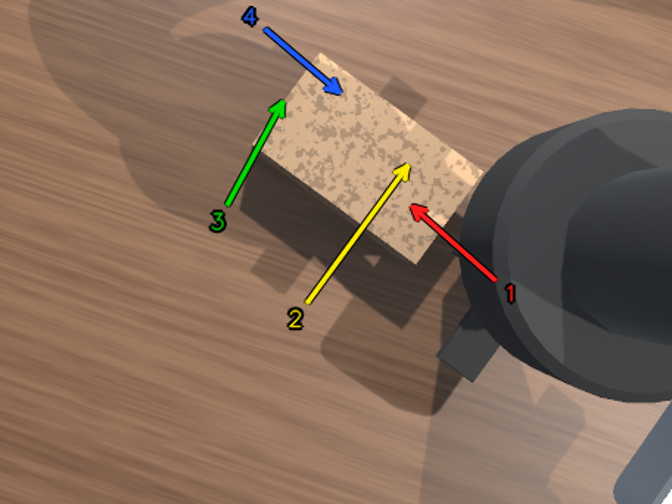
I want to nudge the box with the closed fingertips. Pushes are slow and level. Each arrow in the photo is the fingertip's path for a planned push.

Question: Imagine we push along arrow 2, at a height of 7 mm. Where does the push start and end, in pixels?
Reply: From (307, 302) to (407, 166)

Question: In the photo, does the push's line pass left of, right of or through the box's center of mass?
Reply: Right of it

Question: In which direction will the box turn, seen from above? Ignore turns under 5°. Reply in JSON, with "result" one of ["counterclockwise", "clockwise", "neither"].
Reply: {"result": "counterclockwise"}
